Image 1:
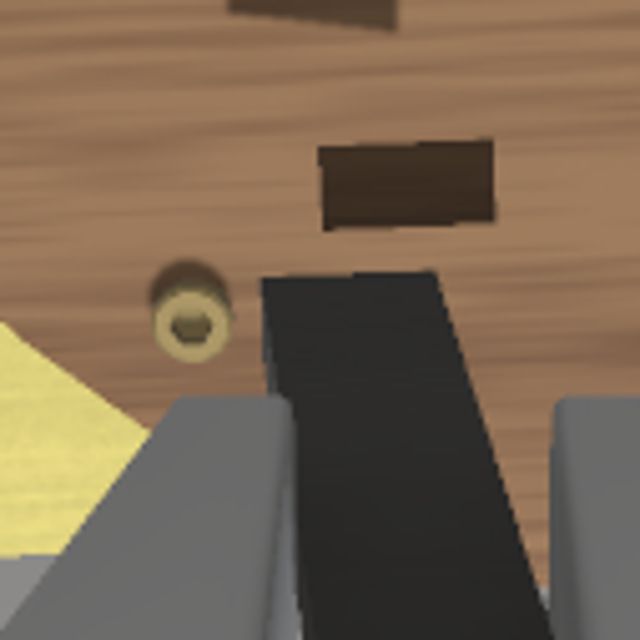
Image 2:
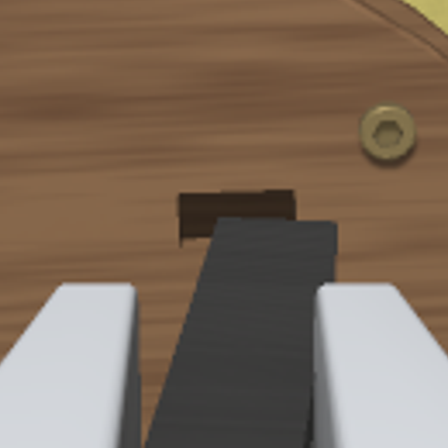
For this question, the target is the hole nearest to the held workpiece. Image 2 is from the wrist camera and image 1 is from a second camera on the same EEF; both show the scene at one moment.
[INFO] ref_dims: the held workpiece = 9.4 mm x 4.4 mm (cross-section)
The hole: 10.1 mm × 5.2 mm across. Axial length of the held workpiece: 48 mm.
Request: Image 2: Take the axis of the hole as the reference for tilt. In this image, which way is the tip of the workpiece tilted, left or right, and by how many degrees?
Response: Right, 6 degrees

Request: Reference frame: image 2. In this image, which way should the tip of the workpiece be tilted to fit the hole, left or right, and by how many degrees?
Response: Left, 6 degrees

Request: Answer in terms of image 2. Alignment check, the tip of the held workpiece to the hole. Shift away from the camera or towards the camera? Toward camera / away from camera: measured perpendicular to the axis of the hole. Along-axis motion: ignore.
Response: Away

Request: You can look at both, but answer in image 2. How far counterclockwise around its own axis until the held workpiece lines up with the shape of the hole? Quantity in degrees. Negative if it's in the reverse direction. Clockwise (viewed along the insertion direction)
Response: +2

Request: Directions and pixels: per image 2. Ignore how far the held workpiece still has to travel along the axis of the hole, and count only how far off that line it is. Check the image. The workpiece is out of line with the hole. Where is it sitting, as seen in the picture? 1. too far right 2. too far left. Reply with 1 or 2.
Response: 1

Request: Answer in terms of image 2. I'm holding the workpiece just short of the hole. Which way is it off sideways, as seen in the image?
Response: Right.

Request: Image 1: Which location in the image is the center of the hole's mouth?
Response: (407, 185)

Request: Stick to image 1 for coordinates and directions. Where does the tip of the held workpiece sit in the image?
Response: (348, 312)

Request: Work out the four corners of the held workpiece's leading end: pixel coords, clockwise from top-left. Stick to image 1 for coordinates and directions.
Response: (260, 276), (435, 270), (435, 347), (261, 354)

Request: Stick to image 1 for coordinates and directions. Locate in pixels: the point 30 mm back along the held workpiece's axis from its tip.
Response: (405, 560)

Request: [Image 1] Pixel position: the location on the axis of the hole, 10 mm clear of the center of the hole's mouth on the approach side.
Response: (406, 242)

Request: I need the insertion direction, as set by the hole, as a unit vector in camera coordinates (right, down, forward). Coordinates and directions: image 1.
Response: [0.00, -0.33, 0.94]

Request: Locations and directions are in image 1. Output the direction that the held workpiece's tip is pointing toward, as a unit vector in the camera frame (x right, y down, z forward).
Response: [-0.11, -0.34, 0.94]

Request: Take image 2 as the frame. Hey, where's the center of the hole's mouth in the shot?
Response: (237, 219)

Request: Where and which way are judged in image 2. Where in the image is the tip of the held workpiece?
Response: (277, 245)

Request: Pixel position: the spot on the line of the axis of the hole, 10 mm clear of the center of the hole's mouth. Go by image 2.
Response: (237, 263)

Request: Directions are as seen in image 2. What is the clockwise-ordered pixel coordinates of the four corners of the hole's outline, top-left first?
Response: (177, 193), (295, 189), (297, 245), (180, 250)

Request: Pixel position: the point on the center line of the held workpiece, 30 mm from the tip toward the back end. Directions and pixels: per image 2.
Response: (238, 413)

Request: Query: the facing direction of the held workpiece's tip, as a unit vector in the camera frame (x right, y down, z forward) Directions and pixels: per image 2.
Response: [0.11, -0.32, 0.94]

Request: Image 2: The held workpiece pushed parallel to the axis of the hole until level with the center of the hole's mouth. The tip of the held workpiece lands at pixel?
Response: (273, 189)

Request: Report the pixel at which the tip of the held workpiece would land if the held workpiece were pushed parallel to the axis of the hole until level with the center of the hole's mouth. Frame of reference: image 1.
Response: (354, 231)
